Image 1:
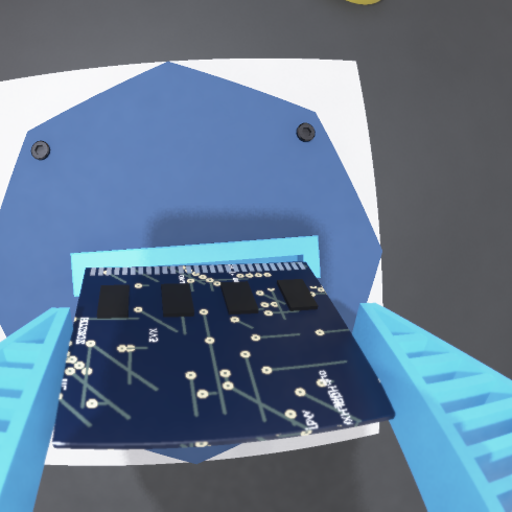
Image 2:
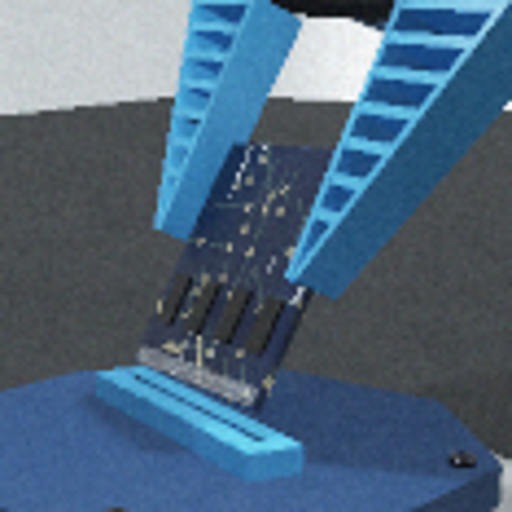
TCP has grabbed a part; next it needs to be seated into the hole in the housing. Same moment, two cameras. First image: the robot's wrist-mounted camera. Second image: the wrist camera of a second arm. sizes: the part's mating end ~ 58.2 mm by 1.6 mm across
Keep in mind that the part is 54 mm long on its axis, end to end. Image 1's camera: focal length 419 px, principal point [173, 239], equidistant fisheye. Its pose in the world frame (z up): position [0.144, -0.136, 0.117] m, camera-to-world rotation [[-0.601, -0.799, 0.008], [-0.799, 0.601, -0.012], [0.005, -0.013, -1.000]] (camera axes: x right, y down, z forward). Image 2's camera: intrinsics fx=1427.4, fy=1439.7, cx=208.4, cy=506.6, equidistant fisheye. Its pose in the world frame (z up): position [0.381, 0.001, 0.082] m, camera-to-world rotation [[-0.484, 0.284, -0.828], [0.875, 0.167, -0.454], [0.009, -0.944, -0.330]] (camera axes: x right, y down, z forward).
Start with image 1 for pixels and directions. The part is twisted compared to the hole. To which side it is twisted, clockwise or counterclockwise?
Clockwise

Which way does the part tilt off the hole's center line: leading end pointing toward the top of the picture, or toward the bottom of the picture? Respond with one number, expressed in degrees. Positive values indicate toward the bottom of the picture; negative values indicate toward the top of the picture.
-28

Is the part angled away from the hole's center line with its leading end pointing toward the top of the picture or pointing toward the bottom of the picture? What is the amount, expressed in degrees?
Up, 28°

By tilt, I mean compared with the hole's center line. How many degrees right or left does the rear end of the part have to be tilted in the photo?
4° left.

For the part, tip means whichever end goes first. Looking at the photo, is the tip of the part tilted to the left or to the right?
To the left.
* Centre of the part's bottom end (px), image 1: [199, 267]
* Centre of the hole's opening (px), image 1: [198, 266]
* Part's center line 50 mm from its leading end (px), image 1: [234, 424]
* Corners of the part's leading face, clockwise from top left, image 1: [88, 267], [302, 261], [301, 266], [89, 272]
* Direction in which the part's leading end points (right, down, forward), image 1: [-0.07, -0.46, 0.89]
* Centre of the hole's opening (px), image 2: [190, 404]
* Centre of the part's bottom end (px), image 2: [190, 384]
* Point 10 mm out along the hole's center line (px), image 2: [190, 356]
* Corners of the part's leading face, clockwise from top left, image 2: [134, 361], [250, 409], [257, 412], [140, 364]
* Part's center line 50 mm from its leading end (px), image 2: [290, 162]
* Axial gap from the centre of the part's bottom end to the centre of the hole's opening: 4.1 mm
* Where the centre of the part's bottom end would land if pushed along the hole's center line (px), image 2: [190, 404]
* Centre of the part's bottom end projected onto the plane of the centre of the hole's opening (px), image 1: [198, 266]

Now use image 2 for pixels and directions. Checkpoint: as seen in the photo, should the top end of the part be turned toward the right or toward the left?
left
